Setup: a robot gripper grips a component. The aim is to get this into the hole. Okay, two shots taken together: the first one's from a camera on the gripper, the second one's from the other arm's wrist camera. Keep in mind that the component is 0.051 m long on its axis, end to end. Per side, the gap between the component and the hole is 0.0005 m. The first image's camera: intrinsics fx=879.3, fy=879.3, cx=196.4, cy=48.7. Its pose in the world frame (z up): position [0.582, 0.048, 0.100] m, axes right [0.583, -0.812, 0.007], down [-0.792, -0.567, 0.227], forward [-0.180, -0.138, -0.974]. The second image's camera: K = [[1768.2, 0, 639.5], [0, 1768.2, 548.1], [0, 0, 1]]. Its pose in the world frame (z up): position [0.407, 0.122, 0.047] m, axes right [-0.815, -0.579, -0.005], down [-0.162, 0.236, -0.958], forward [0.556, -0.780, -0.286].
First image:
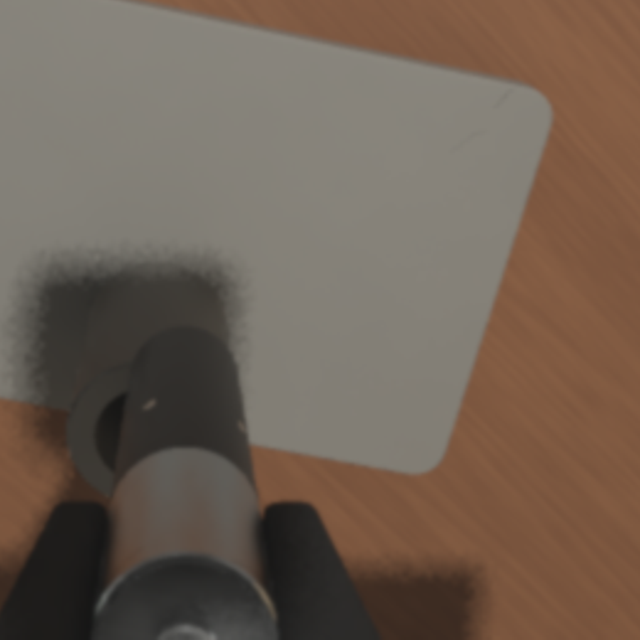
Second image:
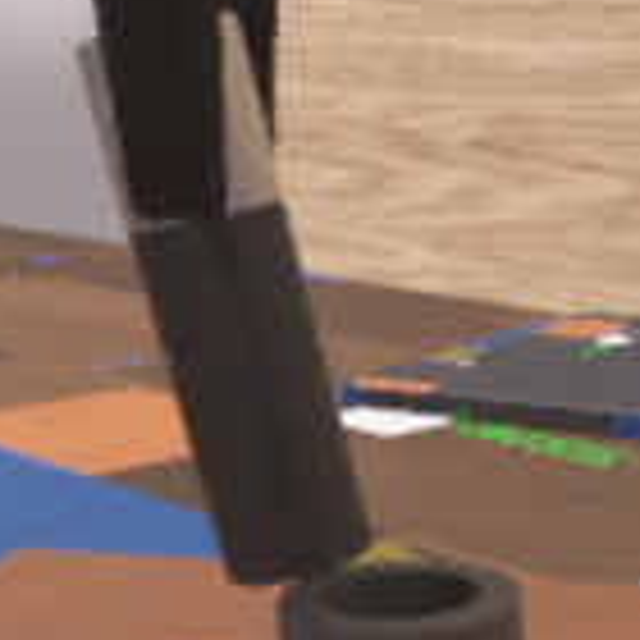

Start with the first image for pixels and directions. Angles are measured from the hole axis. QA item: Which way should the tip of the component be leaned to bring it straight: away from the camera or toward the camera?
The tip should be leaned 11.7° toward the camera.
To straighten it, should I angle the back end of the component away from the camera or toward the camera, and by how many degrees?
Away from the camera, 11.7 degrees
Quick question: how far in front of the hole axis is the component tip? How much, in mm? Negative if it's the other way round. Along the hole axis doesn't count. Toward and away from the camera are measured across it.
10
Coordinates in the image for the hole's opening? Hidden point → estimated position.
[150, 436]
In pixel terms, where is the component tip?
[184, 379]
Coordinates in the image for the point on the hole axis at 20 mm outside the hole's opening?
[142, 552]
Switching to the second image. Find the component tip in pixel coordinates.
[302, 562]
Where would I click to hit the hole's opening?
[400, 593]
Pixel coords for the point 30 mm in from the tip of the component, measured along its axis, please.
[216, 252]
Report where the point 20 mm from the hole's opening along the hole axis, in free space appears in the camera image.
[390, 381]
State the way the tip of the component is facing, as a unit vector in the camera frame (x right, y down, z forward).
[0.21, 0.94, 0.27]
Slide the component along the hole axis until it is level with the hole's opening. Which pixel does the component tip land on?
[303, 579]
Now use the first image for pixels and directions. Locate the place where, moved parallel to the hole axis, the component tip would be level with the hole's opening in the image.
[184, 371]
